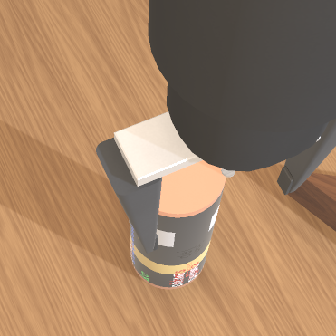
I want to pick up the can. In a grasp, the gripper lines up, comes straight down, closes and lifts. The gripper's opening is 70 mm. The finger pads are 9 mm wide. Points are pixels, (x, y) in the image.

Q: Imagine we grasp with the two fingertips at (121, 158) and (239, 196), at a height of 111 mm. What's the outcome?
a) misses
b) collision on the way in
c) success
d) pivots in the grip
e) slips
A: c
